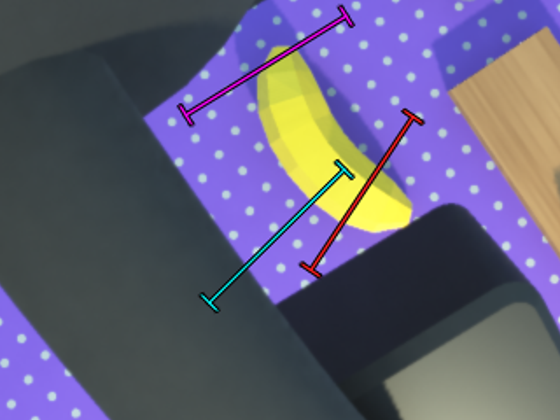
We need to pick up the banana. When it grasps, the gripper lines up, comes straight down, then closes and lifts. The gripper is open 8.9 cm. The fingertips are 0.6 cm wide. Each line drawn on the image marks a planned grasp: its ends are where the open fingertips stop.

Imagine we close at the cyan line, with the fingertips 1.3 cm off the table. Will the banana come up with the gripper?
No
